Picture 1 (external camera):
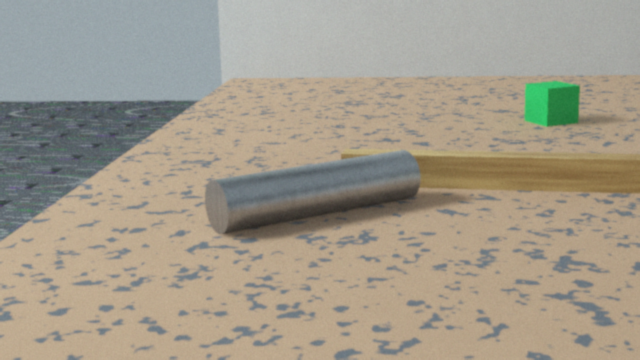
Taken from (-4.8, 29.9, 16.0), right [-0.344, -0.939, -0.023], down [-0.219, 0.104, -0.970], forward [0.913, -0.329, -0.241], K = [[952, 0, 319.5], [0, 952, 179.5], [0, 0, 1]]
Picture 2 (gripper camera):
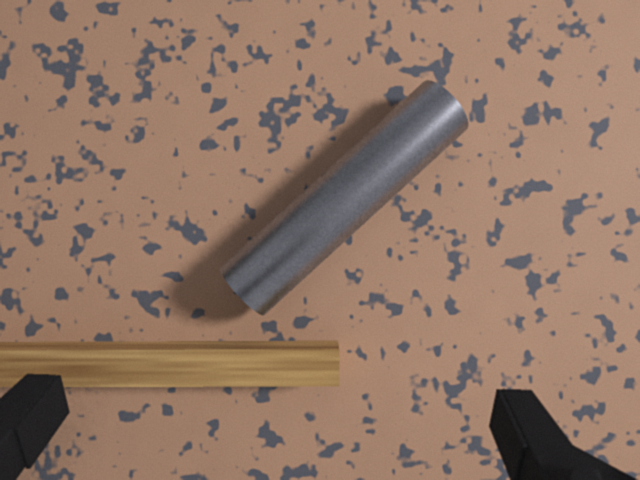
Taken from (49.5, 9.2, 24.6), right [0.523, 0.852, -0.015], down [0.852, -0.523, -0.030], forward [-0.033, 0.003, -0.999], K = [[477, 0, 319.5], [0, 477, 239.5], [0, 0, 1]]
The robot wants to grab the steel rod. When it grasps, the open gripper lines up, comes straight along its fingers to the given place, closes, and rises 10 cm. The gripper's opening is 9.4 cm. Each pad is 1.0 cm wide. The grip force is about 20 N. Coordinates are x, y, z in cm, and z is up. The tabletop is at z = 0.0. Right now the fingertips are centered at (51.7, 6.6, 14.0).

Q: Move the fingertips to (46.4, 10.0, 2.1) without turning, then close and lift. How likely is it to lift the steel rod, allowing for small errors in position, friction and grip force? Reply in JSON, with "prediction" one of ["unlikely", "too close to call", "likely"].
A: {"prediction": "unlikely"}

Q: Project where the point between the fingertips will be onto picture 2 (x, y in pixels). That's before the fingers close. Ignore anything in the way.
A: (306, 189)

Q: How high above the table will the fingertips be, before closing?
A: 2.1 cm

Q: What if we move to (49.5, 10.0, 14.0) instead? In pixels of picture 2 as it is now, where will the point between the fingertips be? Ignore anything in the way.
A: (358, 238)

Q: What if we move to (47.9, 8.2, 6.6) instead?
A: (283, 232)

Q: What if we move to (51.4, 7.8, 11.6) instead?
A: (319, 342)

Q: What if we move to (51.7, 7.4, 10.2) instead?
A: (312, 347)

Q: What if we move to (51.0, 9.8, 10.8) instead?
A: (372, 289)

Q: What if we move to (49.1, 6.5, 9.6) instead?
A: (246, 289)
